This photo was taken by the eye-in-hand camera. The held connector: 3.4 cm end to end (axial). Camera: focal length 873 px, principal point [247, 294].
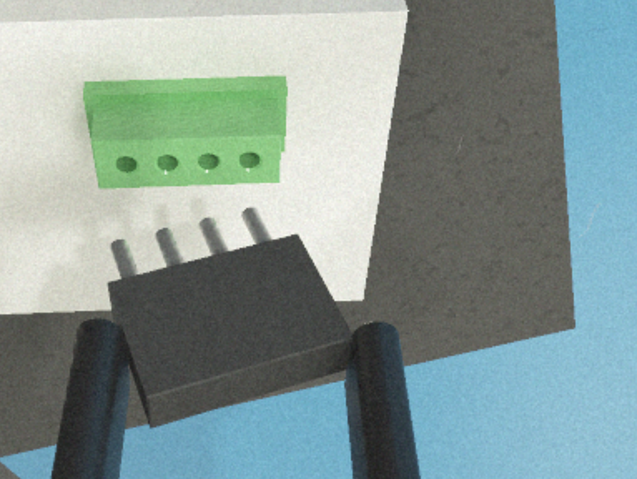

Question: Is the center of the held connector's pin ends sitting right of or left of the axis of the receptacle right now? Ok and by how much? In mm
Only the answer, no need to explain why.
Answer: 0.6 mm left
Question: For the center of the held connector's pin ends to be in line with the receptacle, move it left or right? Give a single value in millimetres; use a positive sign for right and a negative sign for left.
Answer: 0.6
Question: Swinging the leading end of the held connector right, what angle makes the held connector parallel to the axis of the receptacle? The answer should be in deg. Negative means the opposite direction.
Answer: 17.3
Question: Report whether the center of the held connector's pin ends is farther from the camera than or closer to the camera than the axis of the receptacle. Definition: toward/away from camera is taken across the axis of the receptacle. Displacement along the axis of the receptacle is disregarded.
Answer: closer
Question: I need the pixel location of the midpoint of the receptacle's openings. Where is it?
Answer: [188, 164]
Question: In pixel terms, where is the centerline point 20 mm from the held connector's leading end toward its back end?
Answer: [222, 314]
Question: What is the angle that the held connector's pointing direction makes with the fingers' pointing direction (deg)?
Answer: 20.6
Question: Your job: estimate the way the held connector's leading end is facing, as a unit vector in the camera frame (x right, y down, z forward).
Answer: [-0.34, -0.73, 0.59]
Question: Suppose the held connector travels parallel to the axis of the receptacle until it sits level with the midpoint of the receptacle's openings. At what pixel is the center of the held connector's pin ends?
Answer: [184, 149]
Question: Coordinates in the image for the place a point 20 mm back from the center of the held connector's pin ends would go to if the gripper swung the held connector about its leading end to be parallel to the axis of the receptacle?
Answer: [185, 317]
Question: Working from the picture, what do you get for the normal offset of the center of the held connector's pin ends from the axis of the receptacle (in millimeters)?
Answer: 3.6
